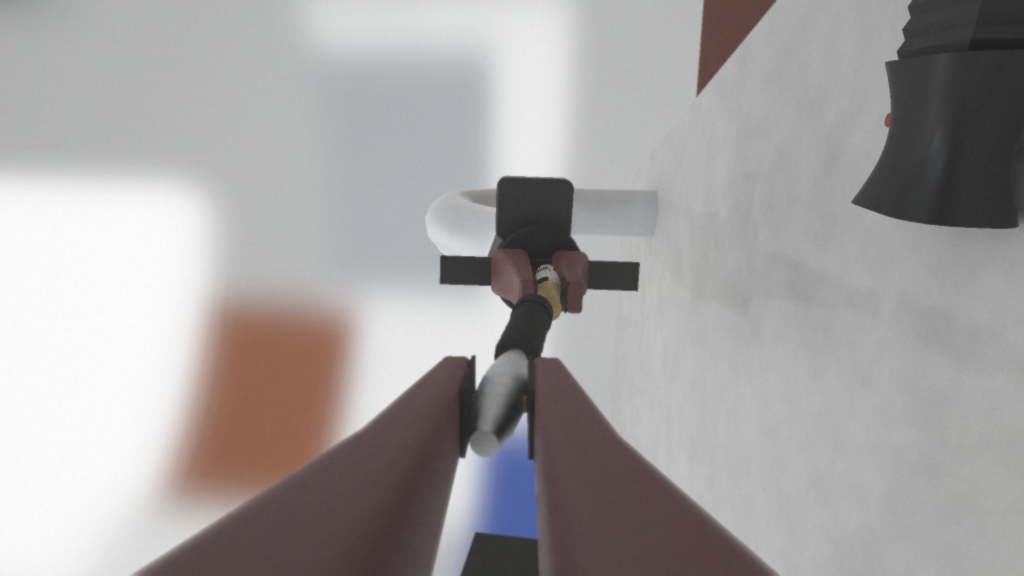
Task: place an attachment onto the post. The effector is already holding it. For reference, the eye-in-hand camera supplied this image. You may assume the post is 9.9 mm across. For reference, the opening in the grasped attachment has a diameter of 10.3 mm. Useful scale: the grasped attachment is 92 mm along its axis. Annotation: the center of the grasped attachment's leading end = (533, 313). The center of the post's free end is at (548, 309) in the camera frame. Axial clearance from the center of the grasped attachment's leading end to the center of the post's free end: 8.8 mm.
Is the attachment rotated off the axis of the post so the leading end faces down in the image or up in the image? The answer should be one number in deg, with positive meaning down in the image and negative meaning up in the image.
-5

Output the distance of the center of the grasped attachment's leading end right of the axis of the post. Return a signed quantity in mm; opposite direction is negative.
-5.7

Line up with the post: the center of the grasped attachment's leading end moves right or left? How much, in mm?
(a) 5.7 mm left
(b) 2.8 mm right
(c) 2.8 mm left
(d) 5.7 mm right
d
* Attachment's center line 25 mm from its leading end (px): (525, 334)
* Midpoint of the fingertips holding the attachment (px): (501, 384)
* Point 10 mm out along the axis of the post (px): (548, 313)
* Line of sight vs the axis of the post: 10°
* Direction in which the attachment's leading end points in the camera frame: [0.14, -0.22, 0.96]
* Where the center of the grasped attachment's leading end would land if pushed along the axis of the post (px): (533, 308)
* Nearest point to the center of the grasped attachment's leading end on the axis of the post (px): (548, 313)
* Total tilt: 7°
